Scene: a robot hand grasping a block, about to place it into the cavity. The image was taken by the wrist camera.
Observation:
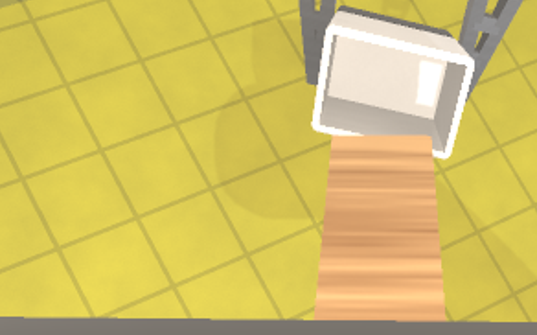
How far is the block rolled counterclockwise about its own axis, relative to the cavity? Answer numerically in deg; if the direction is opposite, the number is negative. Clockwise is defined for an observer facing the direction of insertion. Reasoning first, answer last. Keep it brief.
Across its leading end, its midline runs from [333, 157] to [429, 158]
Matched to the cavity, that would run from [333, 148] to [428, 167]
So it's rolled about 12° counterclockwise
Answer: 12

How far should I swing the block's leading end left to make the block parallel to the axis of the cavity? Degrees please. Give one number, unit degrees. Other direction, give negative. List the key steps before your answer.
Leading end at [381, 157]
50 mm back along its center line: [379, 305]
If it were straight, that would be at [384, 235]
The difference has a component of 3.6 px left
At about 5.53 px/mm, that's 3.6 / 5.53 = 0.7 mm
Its back end leans asin(0.7 / 50) = 1° that way, so its leading end points right
Answer: 1

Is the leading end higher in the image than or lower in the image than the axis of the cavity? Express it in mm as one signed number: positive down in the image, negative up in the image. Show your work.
Leading end at [381, 157], cavity at [391, 95]
Gap along the axis ≈ 4.0 mm
Pushed straight in, it lands at [381, 153]
Its miss has a component of 57.6 px down in the image
Scale that way ≈ 4.47 px/mm
Offset = 57.6 / 4.47 = 12.9 mm
Answer: 12.9

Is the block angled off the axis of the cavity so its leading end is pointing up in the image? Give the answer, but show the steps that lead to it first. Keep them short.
Leading end at [381, 157]
50 mm back along its center line: [379, 305]
If it were straight, that would be at [384, 235]
The difference has a component of 74.7 px down in the image
At about 5.15 px/mm, that's 74.7 / 5.15 = 14.5 mm
Its back end leans asin(14.5 / 50) = 17° that way, so its leading end points up in the image
Answer: Yes
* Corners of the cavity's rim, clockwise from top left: [332, 33], [467, 65], [444, 152], [318, 124]
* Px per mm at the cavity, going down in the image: 4.7
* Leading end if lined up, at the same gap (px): [391, 99]
